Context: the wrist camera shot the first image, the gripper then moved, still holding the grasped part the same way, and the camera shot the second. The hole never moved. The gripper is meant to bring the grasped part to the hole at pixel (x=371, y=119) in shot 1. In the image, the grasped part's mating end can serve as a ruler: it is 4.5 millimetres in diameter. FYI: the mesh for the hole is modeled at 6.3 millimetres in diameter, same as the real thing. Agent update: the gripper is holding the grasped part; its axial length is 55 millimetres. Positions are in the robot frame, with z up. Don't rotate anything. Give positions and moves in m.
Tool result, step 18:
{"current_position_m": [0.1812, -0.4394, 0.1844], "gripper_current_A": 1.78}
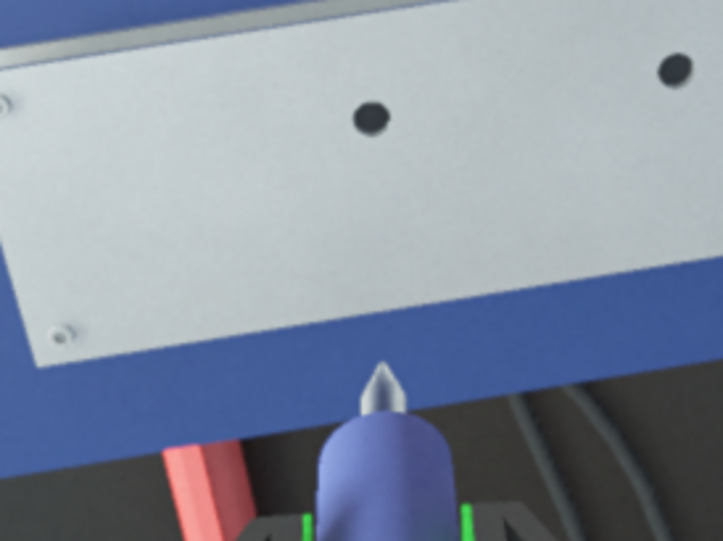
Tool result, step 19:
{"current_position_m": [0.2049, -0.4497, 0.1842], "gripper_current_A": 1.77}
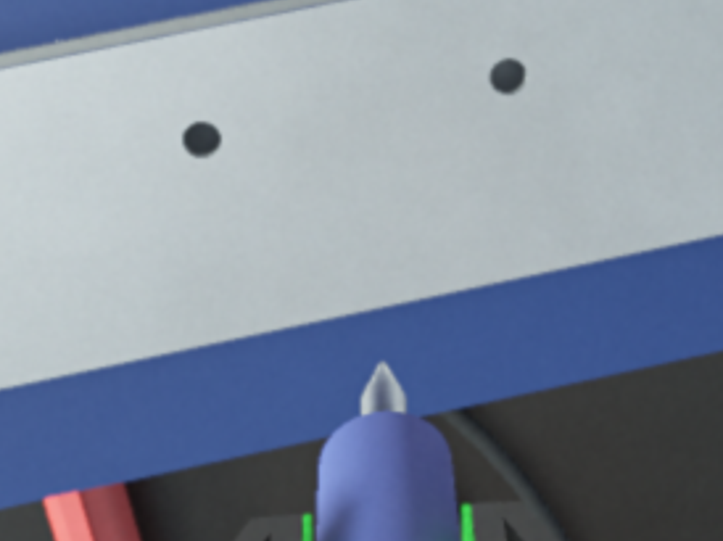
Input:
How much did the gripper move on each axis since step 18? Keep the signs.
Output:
[0.0237, -0.0103, -0.0002]

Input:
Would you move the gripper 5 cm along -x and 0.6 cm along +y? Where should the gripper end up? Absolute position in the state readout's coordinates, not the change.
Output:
[0.1549, -0.4437, 0.1842]
